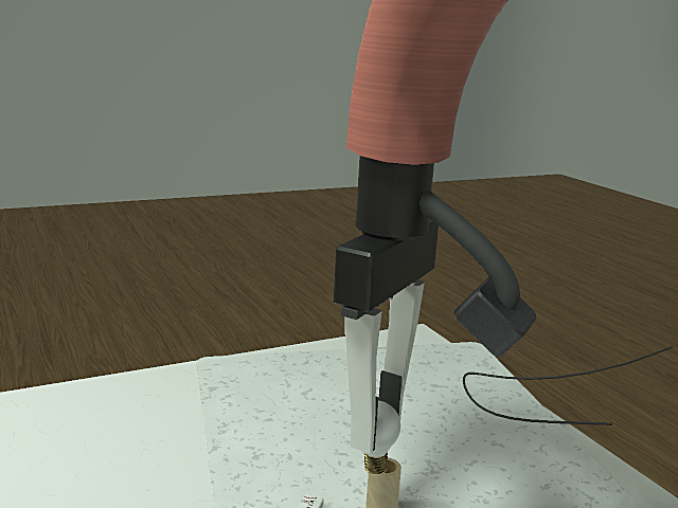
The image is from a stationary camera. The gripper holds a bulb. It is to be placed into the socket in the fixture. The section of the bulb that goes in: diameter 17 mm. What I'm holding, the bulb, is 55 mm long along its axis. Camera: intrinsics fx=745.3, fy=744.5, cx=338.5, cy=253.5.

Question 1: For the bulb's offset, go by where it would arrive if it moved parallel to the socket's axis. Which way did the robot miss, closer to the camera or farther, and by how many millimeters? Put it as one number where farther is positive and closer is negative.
-19 mm

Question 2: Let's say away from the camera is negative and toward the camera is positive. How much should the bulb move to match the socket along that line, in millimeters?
-19 mm

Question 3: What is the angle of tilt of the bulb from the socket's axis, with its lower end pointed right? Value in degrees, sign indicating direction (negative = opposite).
4

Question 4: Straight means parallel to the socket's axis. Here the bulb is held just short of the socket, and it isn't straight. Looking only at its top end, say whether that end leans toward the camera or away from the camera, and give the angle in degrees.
Toward the camera, 8°
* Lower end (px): (376, 467)
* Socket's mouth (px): (385, 466)
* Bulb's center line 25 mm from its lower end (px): (375, 440)
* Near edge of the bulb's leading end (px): (375, 474)
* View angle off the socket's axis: 57°
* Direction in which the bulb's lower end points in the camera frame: [0.02, 0.91, 0.42]

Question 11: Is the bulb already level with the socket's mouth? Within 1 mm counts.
No
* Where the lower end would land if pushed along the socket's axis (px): (375, 480)
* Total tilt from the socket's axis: 8°
